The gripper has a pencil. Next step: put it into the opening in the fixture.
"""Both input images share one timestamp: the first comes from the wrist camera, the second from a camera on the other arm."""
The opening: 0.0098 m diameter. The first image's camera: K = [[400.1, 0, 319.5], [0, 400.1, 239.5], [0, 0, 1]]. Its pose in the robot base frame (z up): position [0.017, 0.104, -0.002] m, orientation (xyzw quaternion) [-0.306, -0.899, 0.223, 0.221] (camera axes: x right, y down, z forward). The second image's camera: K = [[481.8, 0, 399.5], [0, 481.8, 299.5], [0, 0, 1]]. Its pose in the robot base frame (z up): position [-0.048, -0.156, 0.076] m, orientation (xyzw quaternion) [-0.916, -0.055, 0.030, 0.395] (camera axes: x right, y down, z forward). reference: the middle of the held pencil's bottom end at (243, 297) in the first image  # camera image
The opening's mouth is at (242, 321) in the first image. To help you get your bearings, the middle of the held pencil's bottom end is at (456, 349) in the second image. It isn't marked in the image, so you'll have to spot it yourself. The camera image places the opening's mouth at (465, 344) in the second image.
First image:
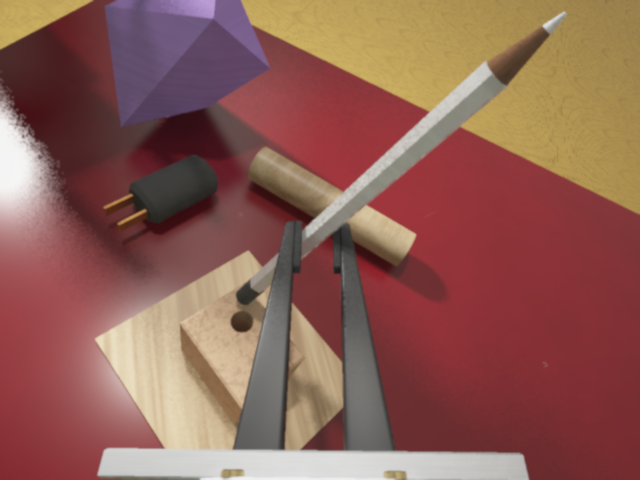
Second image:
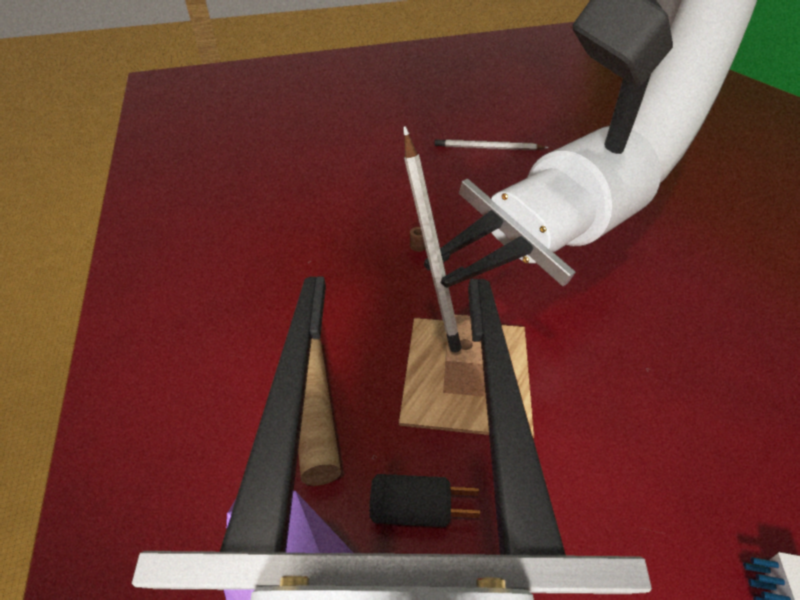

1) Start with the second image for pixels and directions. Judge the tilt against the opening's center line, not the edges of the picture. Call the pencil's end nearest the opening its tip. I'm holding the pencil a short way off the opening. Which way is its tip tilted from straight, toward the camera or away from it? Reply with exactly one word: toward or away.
toward
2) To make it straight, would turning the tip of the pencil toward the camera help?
No
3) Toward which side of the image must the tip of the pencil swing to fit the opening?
Left
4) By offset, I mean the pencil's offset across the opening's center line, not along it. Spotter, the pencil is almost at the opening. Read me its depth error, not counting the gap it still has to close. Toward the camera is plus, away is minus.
+8.2 mm
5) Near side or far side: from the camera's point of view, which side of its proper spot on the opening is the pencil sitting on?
Near side
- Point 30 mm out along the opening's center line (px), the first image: (250, 291)
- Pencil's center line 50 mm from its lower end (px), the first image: (304, 243)
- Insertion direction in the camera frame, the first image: [-0.26, 0.54, 0.80]
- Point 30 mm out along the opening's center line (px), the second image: (469, 312)
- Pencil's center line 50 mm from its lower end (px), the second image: (440, 283)
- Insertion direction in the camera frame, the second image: [0.01, 0.73, 0.69]
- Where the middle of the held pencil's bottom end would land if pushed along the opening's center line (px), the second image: (455, 352)
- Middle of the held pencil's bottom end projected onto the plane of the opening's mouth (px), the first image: (242, 300)
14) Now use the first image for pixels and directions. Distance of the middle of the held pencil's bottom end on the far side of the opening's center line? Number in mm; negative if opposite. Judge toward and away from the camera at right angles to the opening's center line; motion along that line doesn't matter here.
+9.7
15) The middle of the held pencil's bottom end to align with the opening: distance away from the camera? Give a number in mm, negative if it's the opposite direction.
-9.7
